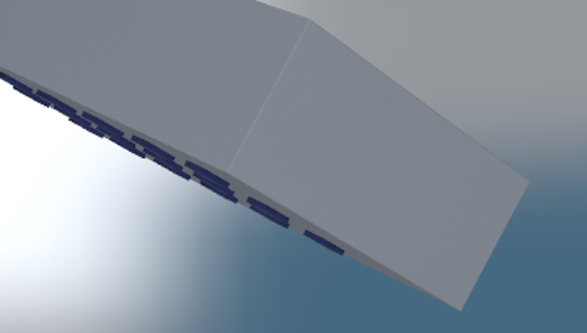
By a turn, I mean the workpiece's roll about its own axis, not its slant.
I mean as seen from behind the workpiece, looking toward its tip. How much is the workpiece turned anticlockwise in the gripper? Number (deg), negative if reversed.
17
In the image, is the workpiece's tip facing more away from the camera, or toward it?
toward
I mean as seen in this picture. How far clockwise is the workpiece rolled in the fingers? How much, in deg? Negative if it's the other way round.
17
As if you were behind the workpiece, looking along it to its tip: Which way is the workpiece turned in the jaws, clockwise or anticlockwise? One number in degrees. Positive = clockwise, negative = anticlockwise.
-17
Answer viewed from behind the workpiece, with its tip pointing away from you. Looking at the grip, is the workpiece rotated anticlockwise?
yes
